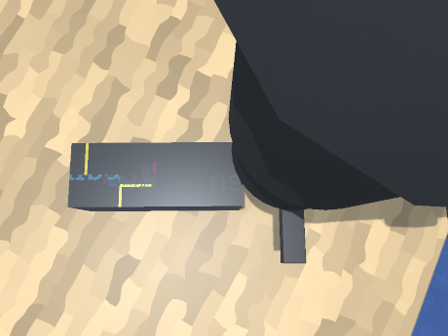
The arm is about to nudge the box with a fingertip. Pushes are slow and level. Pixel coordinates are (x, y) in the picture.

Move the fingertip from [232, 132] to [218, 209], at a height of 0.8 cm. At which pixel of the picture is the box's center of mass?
[161, 179]

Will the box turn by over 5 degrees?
Yes
